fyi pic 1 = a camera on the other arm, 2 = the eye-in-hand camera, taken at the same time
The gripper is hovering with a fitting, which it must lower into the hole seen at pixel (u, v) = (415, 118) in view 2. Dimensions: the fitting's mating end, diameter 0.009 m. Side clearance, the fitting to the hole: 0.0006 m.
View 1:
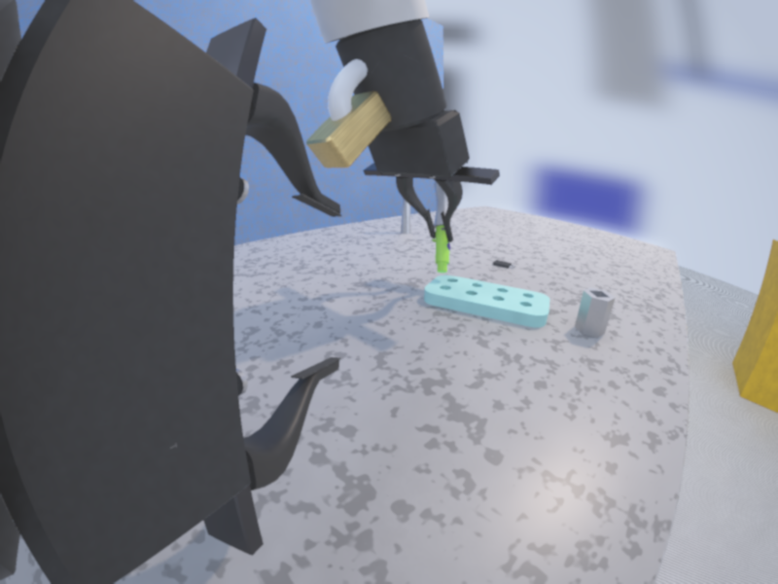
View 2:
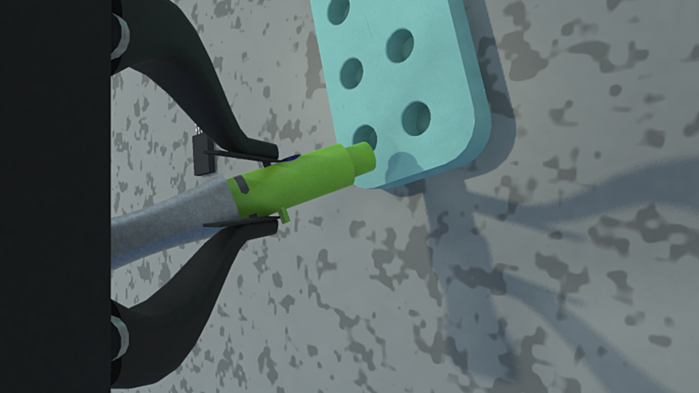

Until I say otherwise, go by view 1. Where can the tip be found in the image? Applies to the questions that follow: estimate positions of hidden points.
(442, 271)
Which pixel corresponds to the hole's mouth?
(445, 287)
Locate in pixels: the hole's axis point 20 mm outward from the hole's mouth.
(446, 265)
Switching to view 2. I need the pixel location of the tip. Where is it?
(368, 156)
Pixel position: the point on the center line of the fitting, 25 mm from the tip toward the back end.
(290, 183)
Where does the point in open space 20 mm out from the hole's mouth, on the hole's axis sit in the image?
(372, 109)
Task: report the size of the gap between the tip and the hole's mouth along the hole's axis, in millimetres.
9
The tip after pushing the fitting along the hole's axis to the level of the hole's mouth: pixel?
(386, 157)
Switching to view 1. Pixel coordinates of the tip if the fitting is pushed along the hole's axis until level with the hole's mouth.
(441, 281)
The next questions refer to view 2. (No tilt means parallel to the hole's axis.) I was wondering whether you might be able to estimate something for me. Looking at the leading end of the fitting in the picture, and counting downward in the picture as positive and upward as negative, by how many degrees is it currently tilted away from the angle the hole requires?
-24°
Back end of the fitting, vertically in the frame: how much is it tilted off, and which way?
24°, down
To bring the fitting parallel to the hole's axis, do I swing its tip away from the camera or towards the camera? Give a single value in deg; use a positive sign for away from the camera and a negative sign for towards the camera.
22
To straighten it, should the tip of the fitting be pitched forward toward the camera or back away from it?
The tip should be pitched back away from the camera.
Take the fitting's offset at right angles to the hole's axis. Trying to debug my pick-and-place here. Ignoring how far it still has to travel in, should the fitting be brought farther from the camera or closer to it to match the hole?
Closer
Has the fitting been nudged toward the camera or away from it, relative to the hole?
Away from it
